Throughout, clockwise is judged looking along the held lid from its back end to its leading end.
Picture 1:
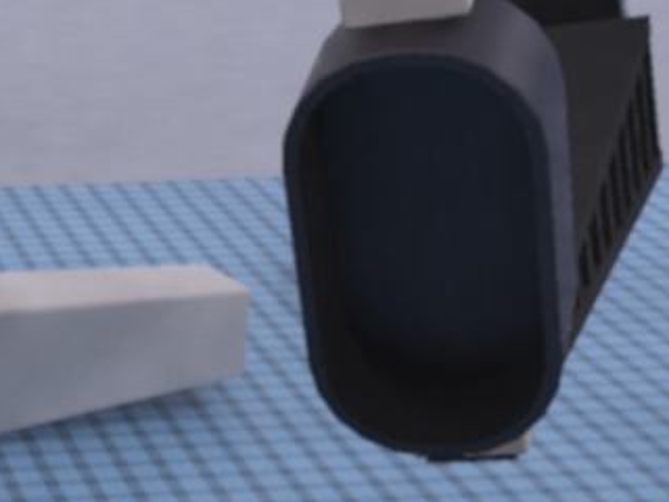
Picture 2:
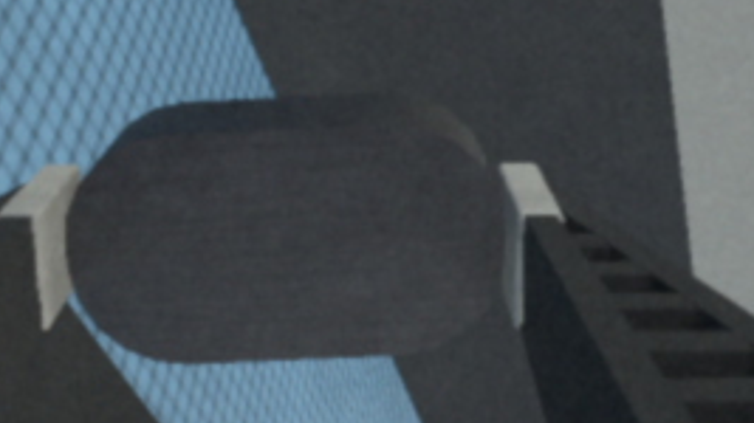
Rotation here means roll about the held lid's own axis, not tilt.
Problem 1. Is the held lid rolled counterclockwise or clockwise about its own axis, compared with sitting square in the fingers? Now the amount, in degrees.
2.6° counterclockwise
